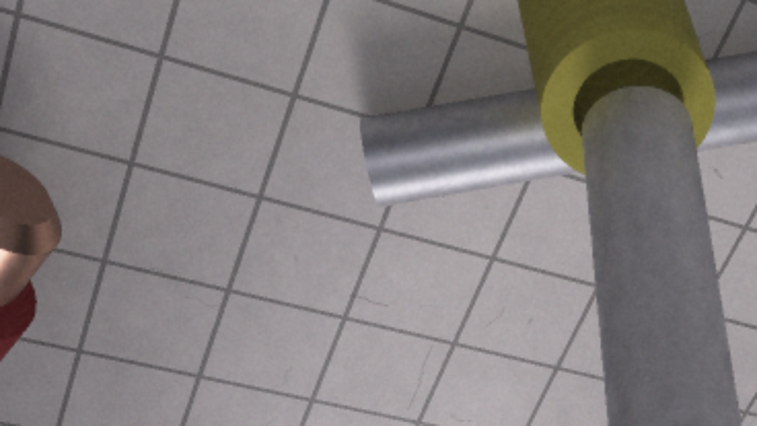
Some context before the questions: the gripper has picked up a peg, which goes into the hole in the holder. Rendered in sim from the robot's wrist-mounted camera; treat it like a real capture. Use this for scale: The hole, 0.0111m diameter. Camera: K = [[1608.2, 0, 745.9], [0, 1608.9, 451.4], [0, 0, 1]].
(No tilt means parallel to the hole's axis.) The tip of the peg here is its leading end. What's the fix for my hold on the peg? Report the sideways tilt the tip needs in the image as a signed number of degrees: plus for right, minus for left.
-5.1°
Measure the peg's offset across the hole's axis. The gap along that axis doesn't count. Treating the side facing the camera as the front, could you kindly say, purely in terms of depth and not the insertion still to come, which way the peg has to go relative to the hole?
Toward the front
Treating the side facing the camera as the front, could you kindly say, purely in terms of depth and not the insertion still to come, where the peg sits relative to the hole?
Behind it
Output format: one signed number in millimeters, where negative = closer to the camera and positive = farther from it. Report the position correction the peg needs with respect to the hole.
-1
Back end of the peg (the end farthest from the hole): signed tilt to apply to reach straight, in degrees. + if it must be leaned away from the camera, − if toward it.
-4.1°
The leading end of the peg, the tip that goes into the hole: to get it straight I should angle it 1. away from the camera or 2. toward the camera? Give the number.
1
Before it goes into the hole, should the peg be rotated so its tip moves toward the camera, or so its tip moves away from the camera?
It should be rotated so its tip moves away from the camera.
